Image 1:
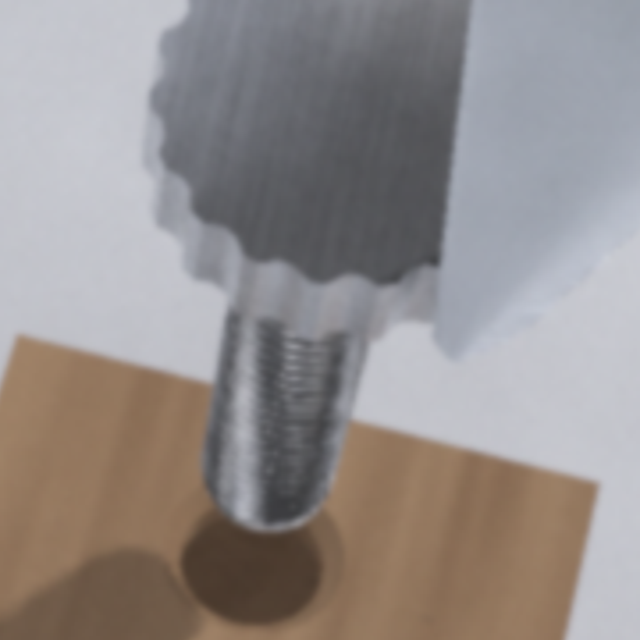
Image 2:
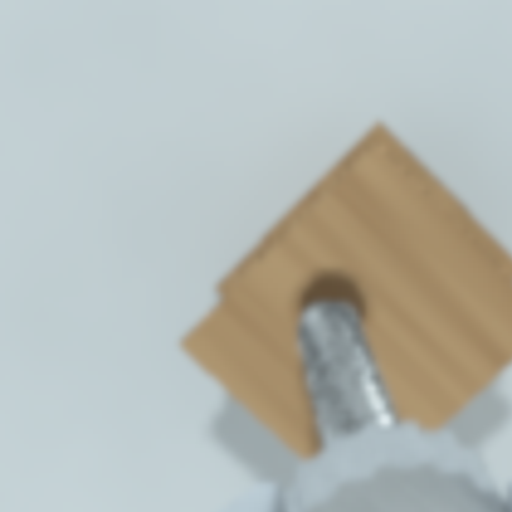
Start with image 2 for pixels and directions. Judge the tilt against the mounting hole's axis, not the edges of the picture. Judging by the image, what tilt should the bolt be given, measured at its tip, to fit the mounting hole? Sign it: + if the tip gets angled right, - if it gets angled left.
11°
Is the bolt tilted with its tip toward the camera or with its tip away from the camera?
It's tilted 4° with its tip toward the camera.
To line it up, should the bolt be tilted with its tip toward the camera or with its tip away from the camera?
Tilt it 4° with its tip away from the camera.
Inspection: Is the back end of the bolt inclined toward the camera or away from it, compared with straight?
The back end is inclined 4° away from the camera.
